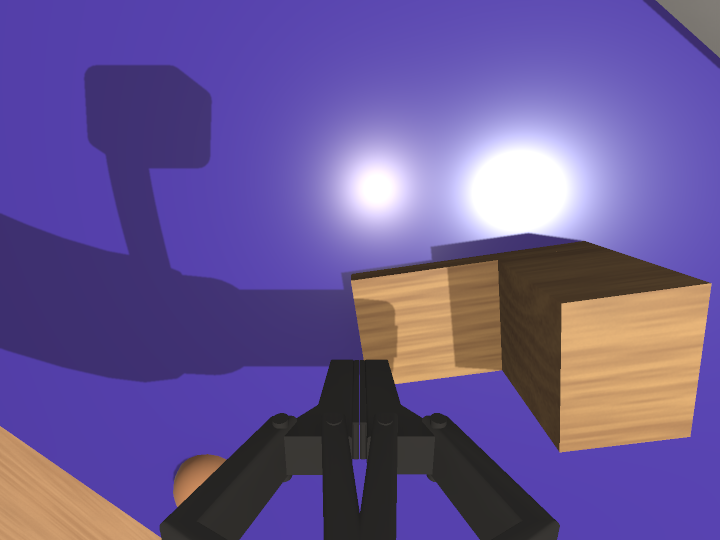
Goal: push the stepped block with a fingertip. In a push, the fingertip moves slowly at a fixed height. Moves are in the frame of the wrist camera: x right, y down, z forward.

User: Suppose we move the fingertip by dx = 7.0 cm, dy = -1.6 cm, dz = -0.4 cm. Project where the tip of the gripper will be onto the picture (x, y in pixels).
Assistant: [544, 336]

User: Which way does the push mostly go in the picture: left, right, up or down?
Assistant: right

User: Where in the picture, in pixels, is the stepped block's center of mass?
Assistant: [540, 329]

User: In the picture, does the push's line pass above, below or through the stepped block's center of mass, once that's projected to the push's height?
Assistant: Through it

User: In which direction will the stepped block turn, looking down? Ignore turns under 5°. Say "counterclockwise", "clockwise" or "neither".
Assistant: neither
